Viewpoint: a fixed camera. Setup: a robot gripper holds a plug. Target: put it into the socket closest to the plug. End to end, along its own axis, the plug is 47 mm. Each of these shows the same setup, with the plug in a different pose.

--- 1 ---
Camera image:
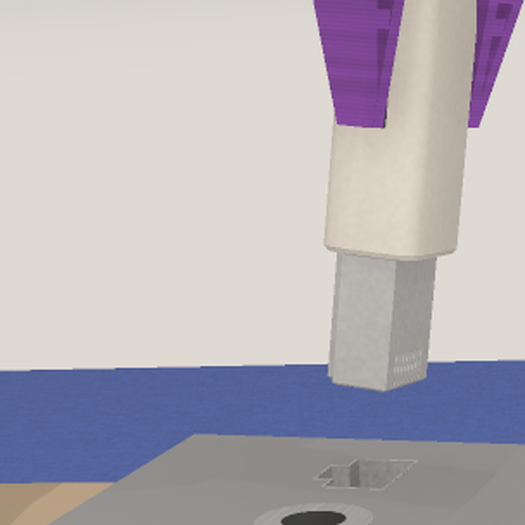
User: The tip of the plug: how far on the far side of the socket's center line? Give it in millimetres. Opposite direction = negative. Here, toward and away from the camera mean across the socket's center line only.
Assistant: -0.6
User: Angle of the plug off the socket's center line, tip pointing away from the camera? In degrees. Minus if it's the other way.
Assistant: -2
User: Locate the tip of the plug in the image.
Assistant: [379, 381]
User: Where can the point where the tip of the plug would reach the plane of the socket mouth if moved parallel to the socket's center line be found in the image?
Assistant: [384, 474]

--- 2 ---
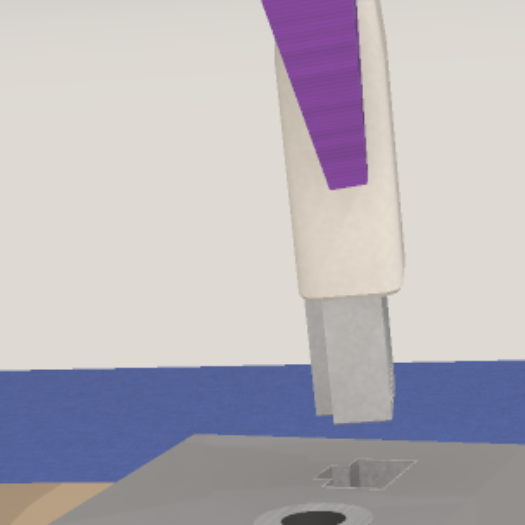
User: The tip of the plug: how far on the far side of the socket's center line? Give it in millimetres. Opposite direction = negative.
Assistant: 0.0
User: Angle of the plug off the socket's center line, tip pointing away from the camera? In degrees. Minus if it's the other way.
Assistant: 6
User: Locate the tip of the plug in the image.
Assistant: [365, 406]
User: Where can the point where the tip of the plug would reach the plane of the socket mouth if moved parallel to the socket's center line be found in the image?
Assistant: [369, 473]

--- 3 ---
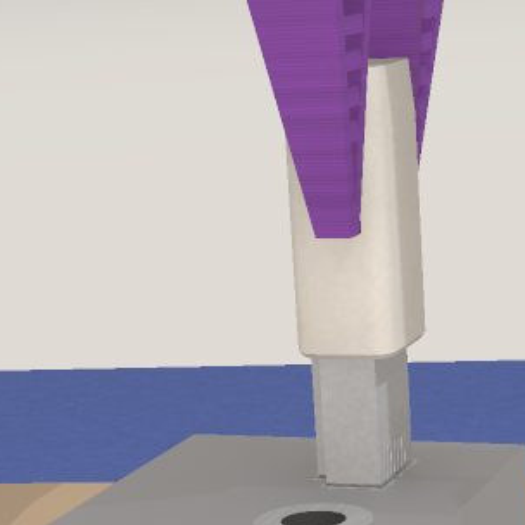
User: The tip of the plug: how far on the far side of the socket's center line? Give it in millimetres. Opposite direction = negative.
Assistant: 0.0
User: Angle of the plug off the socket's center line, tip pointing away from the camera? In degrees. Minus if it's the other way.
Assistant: 0
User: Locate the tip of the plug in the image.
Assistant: [370, 472]
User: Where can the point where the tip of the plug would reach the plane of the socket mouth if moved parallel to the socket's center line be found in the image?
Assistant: [370, 473]

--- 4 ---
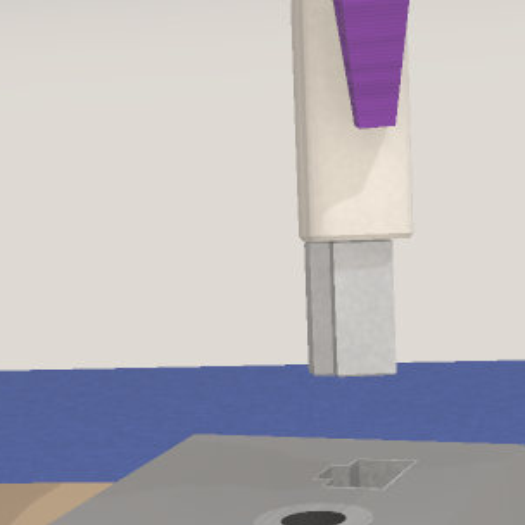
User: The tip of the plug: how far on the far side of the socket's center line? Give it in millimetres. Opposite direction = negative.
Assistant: -2.5
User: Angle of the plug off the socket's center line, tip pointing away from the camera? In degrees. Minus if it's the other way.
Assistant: -8
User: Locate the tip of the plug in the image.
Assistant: [359, 372]
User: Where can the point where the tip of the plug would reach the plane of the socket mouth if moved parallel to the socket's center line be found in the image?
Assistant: [365, 479]
